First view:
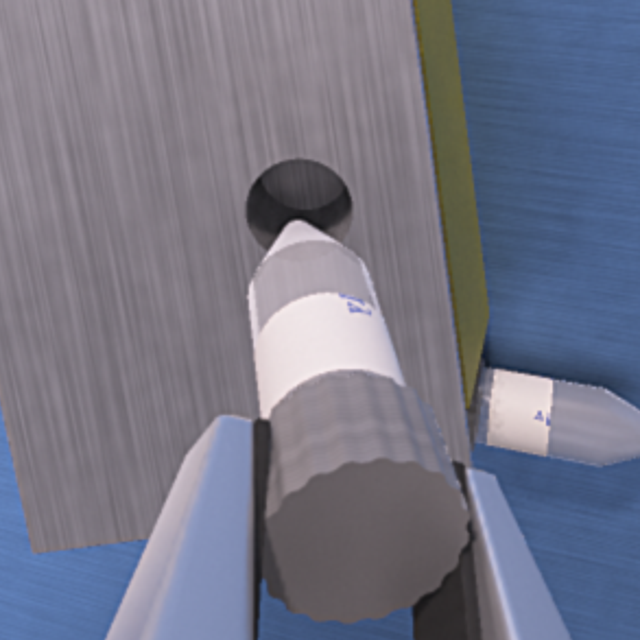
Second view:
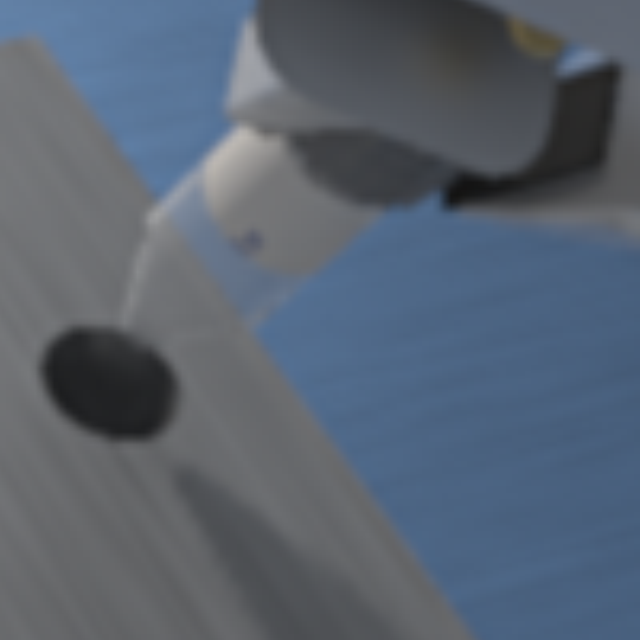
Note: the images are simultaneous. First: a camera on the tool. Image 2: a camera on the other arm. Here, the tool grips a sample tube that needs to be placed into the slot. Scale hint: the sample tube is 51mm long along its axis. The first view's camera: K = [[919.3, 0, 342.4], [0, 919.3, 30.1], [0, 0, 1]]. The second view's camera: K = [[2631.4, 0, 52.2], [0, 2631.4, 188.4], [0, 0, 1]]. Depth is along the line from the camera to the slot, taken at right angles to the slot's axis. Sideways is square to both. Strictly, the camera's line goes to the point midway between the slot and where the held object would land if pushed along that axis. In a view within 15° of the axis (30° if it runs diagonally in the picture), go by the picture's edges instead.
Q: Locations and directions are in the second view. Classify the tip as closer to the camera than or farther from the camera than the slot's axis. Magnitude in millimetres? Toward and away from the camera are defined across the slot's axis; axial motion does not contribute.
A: 0.0 mm
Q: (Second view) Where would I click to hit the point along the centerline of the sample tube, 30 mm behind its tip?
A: [299, 180]
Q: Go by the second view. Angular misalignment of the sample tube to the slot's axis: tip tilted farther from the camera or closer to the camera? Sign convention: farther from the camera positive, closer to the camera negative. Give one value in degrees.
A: 1
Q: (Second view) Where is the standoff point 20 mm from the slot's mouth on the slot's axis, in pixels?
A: [172, 260]
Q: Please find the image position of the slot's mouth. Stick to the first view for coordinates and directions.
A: [299, 210]
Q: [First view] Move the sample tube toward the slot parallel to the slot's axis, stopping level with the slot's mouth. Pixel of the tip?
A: [299, 211]
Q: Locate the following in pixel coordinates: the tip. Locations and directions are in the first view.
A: [296, 232]
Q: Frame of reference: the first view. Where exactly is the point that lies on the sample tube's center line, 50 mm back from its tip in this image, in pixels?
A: [362, 535]
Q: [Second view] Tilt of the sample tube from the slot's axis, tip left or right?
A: Left
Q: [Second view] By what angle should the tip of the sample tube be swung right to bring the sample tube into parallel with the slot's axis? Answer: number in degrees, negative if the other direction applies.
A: 14
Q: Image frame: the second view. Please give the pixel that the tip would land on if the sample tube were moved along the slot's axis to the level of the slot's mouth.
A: [111, 383]
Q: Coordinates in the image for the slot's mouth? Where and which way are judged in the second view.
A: [111, 382]
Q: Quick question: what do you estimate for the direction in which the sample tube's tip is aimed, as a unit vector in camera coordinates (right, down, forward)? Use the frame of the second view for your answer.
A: [-0.50, 0.53, 0.69]
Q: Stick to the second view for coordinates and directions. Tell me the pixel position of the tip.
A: [137, 331]
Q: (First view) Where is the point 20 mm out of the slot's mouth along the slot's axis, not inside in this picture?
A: [292, 265]
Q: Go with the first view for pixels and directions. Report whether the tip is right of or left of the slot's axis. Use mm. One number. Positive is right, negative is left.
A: 0.1
